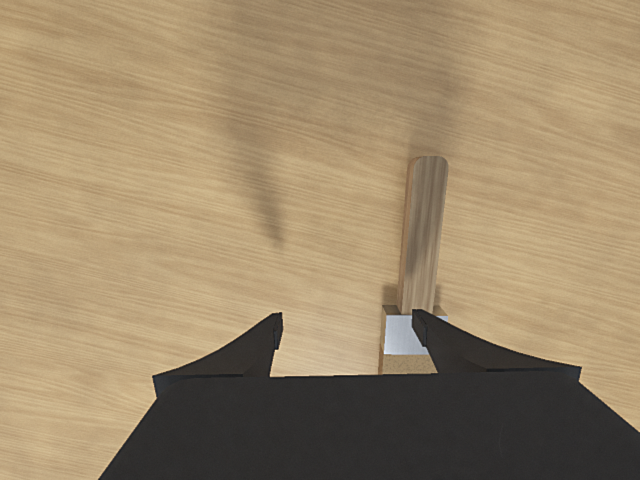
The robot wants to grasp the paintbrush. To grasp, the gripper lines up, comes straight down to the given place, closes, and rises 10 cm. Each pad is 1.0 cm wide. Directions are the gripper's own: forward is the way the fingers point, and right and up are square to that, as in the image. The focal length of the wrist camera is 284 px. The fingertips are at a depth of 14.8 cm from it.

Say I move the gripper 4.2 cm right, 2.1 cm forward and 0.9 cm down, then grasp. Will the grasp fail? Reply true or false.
false

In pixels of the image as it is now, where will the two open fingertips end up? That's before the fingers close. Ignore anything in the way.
[358, 314] and [470, 311]
